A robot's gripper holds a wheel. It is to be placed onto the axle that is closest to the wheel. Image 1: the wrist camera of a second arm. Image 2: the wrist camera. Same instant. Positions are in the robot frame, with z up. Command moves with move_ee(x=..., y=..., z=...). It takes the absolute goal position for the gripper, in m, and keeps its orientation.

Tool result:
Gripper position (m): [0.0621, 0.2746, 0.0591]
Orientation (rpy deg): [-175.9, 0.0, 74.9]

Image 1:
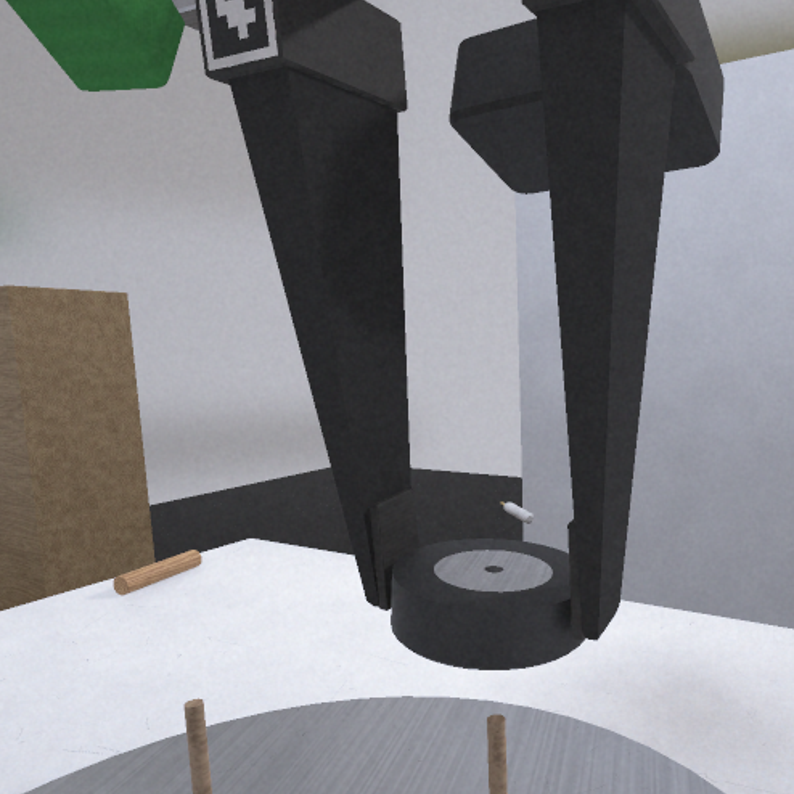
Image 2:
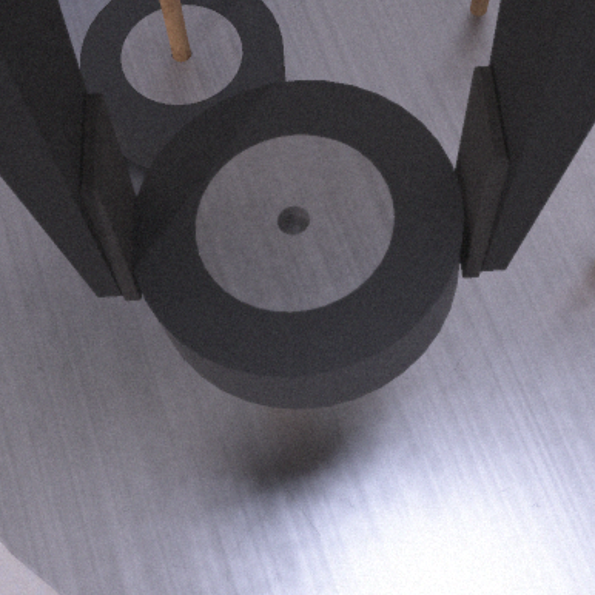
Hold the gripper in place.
move_ee(x=0.0621, y=0.2746, z=0.0591)
